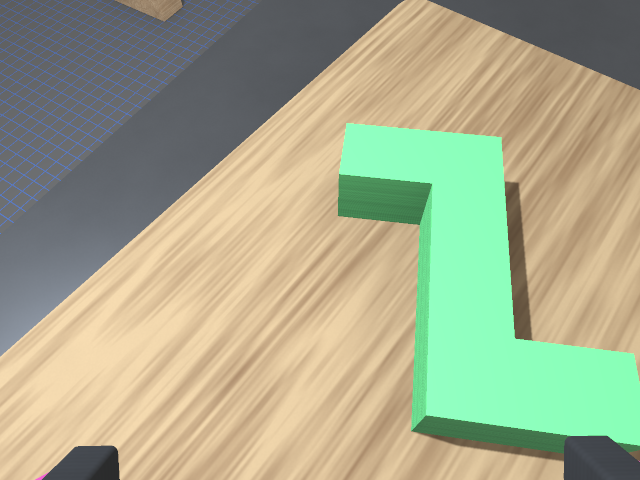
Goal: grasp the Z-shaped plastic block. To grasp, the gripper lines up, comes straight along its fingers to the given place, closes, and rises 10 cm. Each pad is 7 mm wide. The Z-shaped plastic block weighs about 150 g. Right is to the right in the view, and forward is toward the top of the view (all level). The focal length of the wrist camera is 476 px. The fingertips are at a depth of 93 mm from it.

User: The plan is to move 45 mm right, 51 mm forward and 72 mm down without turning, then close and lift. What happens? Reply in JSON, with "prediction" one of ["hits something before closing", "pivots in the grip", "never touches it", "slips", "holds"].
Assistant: {"prediction": "hits something before closing"}

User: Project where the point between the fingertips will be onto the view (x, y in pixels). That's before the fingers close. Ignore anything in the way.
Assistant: (453, 336)

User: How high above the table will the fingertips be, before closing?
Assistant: 7 mm

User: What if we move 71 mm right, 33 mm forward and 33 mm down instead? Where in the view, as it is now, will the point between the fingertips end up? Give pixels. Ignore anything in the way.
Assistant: (580, 347)

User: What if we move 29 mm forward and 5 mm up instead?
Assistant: (338, 316)

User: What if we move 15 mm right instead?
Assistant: (416, 463)

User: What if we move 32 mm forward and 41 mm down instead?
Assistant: (335, 359)

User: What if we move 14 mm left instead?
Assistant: (270, 463)

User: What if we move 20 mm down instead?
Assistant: (336, 472)

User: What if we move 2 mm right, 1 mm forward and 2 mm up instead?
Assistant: (349, 457)
